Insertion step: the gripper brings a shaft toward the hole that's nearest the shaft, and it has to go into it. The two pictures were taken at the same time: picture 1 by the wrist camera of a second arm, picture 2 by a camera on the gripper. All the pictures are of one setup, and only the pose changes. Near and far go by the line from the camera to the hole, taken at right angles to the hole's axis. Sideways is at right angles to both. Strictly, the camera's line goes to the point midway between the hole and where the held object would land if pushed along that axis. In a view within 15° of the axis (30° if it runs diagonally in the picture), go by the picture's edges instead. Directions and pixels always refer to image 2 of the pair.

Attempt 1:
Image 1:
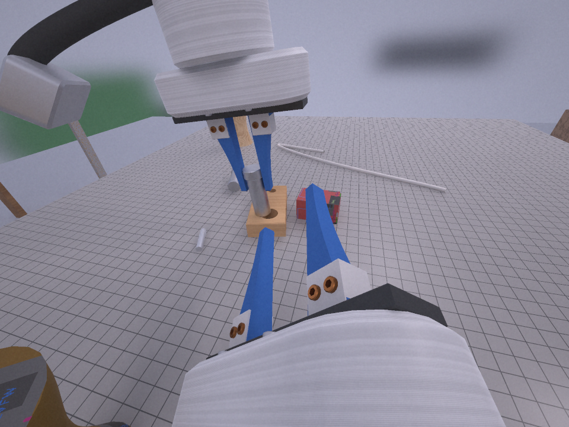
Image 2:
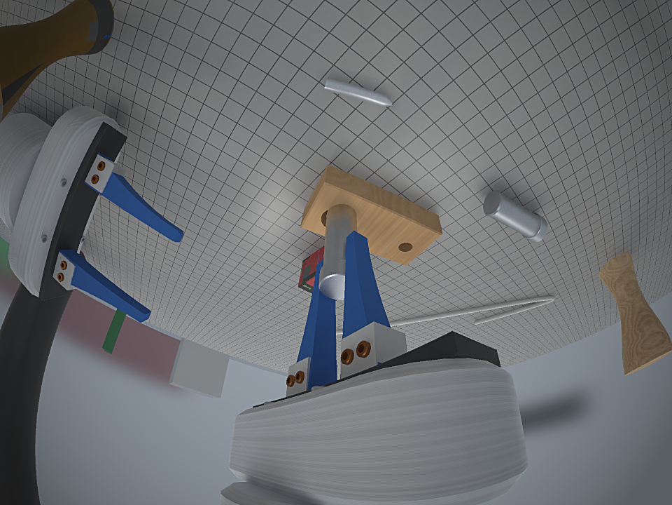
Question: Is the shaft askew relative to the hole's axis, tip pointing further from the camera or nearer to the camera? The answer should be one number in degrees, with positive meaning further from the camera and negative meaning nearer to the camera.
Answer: 5

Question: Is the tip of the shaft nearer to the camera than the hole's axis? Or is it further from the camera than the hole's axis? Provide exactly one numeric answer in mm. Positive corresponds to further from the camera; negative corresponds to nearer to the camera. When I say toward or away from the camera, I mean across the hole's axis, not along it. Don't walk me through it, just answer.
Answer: -5.9

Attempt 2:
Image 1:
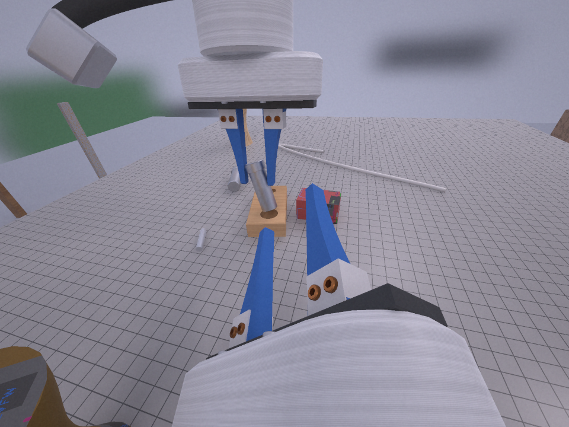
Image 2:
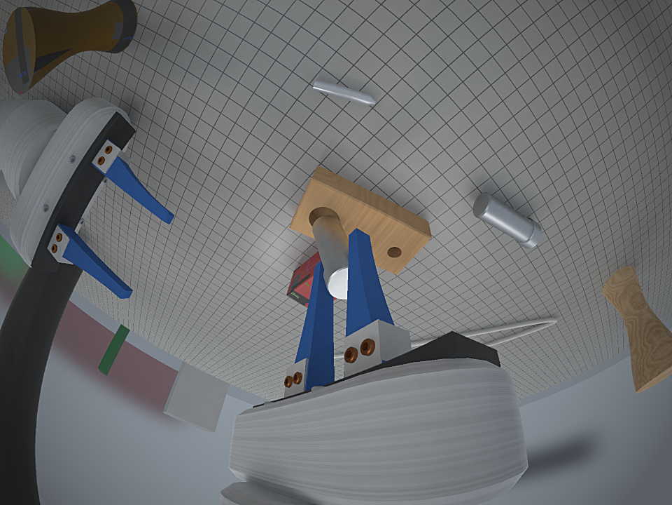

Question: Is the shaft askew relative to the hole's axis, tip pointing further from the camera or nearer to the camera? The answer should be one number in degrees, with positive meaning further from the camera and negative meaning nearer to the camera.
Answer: 12

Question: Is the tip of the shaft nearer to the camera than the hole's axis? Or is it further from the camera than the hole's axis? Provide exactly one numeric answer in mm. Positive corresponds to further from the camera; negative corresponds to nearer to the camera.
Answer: 1.7

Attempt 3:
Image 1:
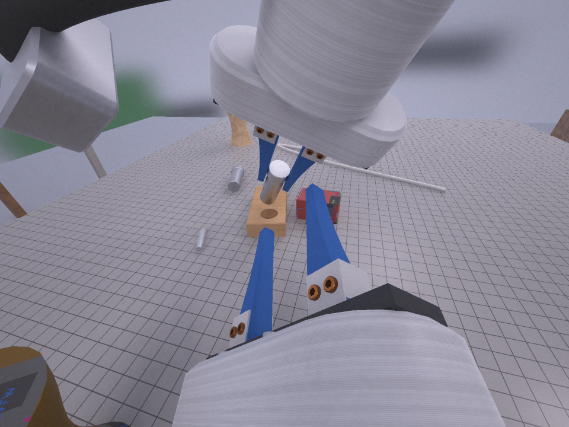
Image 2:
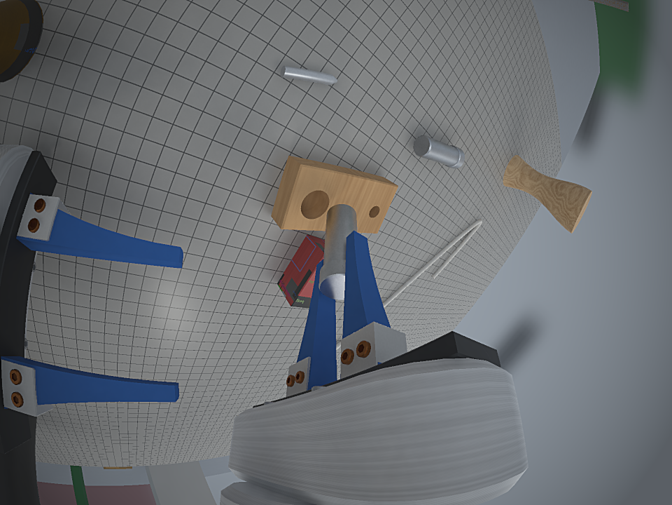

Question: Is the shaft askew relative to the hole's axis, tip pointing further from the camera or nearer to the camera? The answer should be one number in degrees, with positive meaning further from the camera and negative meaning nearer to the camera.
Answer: 16

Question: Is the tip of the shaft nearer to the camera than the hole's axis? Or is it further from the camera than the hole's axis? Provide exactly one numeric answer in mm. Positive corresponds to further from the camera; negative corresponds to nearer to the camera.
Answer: 8.6

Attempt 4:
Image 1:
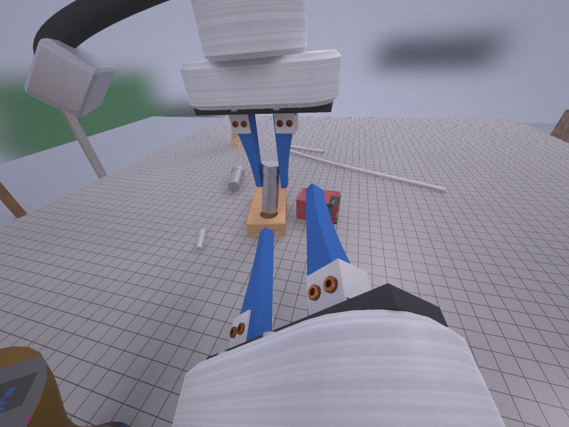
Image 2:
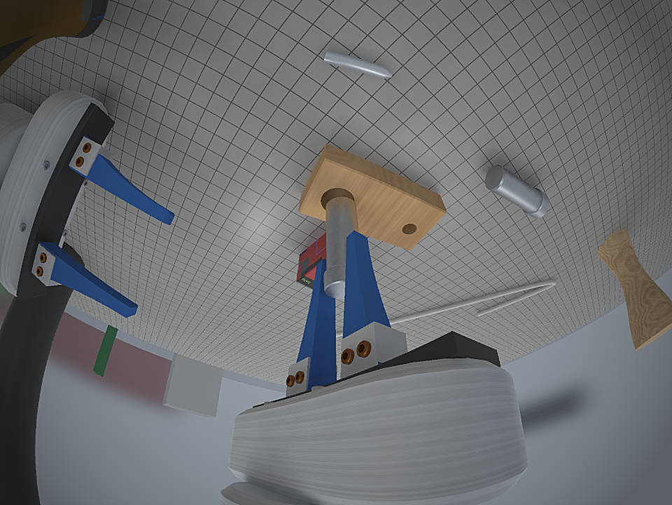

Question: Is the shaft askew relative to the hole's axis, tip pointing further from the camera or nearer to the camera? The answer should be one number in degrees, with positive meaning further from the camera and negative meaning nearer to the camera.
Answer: -8

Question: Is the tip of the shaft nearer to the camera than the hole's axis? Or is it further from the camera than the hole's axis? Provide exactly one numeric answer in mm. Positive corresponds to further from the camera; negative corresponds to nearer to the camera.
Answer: 1.6
